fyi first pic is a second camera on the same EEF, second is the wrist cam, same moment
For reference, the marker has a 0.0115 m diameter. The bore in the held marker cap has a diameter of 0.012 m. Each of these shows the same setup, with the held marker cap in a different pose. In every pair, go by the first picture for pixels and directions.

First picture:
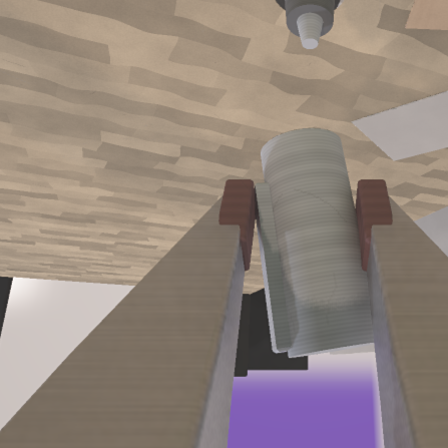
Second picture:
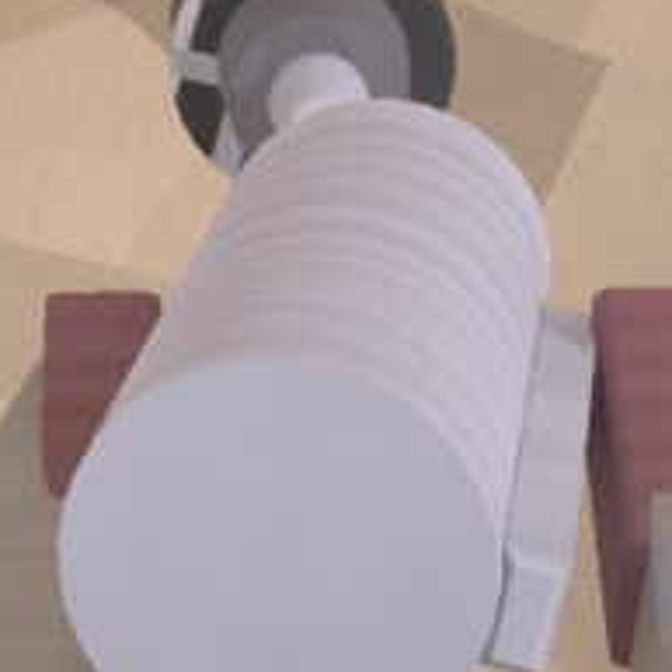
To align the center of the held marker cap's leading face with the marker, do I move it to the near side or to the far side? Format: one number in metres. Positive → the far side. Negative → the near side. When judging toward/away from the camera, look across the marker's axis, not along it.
0.000
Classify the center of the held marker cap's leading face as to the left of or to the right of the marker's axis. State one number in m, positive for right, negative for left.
-0.002
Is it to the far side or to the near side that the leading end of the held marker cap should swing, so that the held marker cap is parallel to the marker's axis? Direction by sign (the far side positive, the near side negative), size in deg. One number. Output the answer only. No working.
0

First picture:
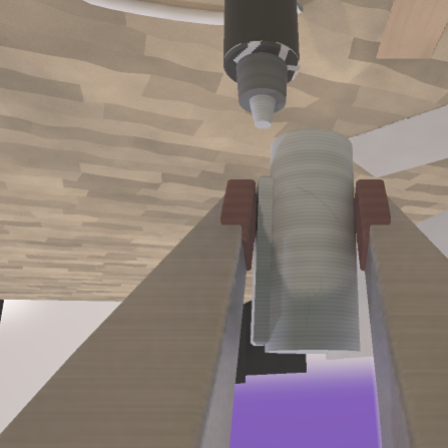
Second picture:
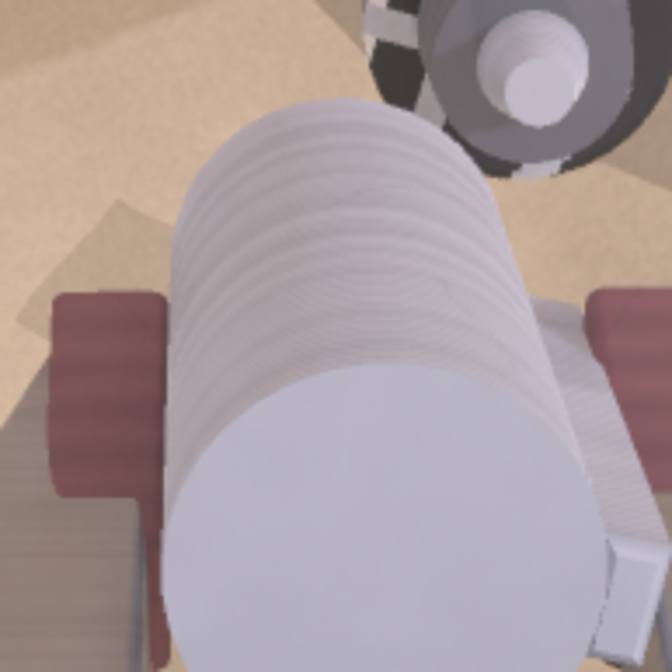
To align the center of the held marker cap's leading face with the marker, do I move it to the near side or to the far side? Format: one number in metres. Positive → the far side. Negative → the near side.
0.006
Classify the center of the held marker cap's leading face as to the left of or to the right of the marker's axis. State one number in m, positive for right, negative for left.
0.010
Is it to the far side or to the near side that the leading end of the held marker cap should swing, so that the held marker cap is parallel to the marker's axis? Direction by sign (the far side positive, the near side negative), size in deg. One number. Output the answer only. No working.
0

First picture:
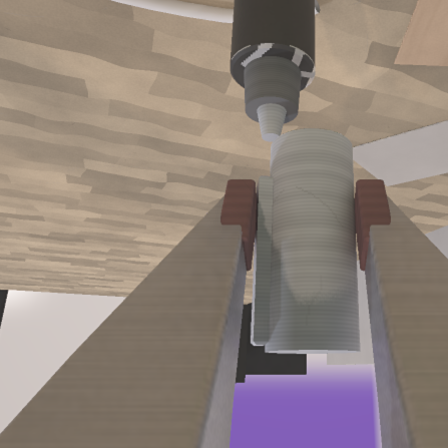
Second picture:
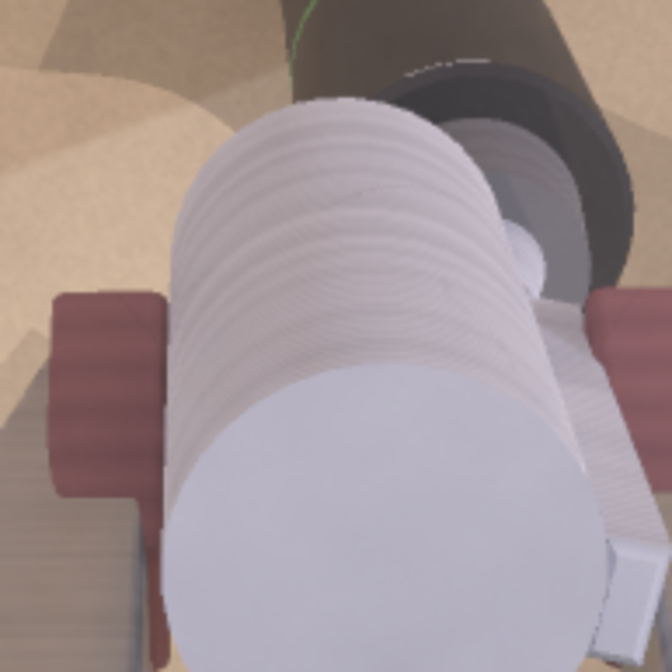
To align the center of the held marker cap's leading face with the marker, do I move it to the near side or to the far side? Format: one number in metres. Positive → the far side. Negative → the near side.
-0.002
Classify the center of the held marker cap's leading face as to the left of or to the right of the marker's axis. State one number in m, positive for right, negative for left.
0.008
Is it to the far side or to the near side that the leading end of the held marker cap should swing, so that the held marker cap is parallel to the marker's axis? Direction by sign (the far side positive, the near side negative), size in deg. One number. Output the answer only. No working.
0

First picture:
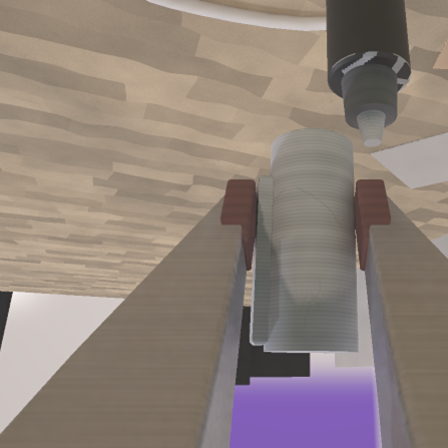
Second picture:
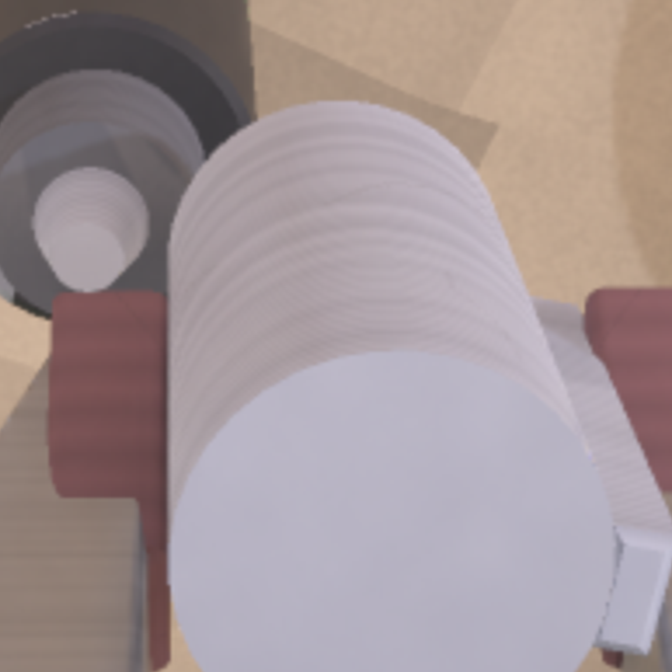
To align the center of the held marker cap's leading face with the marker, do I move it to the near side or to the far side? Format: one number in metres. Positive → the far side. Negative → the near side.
0.001
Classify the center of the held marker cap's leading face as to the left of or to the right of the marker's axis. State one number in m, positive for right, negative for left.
-0.012
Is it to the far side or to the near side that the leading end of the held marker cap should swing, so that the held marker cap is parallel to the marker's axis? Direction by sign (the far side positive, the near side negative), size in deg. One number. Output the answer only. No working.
1

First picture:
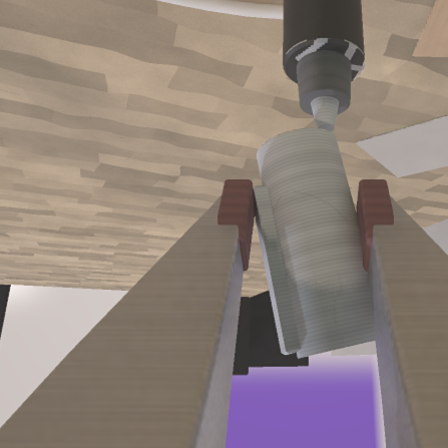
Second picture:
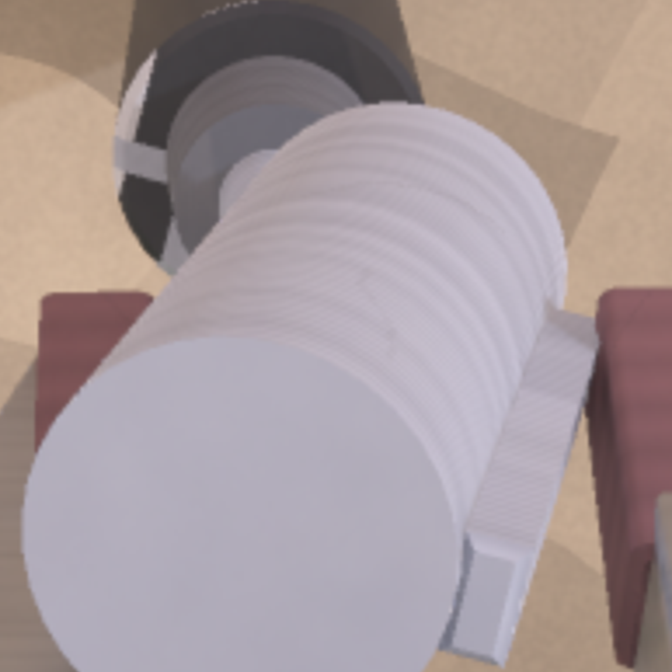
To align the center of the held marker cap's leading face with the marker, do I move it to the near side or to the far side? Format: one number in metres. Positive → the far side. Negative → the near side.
0.000
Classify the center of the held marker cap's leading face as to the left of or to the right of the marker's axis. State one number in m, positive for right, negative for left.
-0.006
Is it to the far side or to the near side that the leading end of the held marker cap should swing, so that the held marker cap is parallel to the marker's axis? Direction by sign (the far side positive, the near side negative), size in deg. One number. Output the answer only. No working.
1
